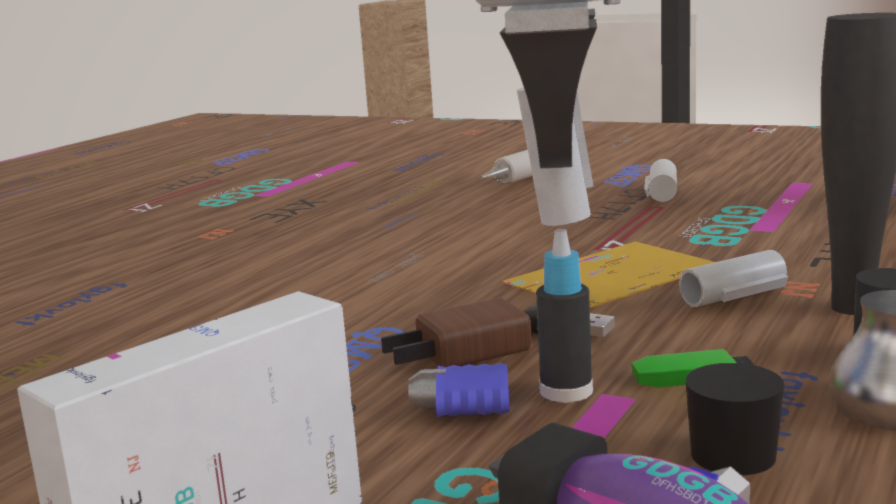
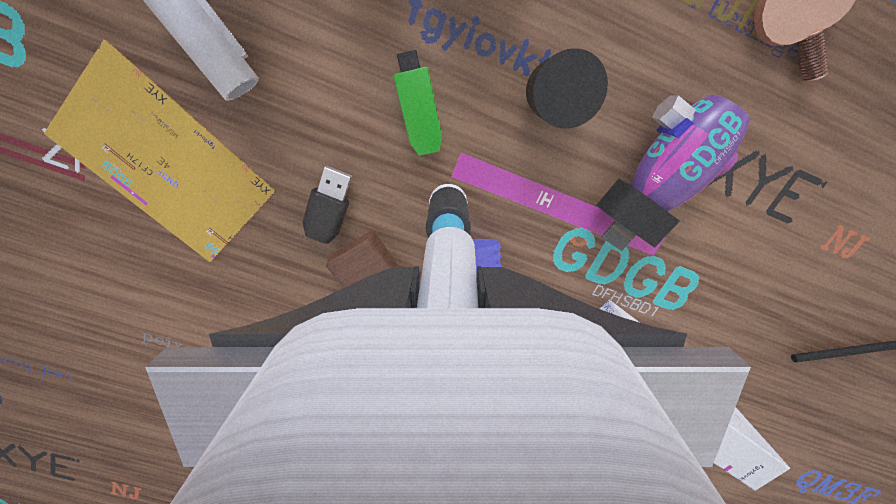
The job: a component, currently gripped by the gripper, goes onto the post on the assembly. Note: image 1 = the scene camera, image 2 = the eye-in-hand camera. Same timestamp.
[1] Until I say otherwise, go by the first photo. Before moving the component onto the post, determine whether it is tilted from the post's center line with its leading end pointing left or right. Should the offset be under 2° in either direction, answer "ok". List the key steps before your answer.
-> Leading end at x=566, y=219
10 mm back along its center line: x=560, y=189
If it were straight, that would be at x=565, y=189
The difference has a component of 4.4 px left
At about 3.12 px/mm, that's 4.4 / 3.12 = 1.4 mm
Its rear end leans asin(1.4 / 10) = 8° that way, so its leading end points right
Answer: right

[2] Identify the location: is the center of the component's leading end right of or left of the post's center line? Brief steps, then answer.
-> Leading end at x=566, y=219, post at x=560, y=230
Gap along the axis ≈ 3.8 mm
Pushed straight on, it lands at x=566, y=230
Its miss has a component of 5.9 px right
Scale that way ≈ 3.08 px/mm
Offset = 5.9 / 3.08 = 1.9 mm
Answer: right

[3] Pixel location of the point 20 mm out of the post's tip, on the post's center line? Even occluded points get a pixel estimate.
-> x=558, y=170

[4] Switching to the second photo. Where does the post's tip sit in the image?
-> x=448, y=249

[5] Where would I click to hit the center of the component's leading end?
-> x=450, y=248

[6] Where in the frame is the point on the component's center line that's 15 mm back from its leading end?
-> x=449, y=274

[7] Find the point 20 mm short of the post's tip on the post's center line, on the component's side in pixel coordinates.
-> x=448, y=275

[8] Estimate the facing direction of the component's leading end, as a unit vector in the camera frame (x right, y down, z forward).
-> [0.03, -0.52, 0.85]

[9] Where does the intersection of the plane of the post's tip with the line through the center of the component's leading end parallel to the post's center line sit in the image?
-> x=450, y=243
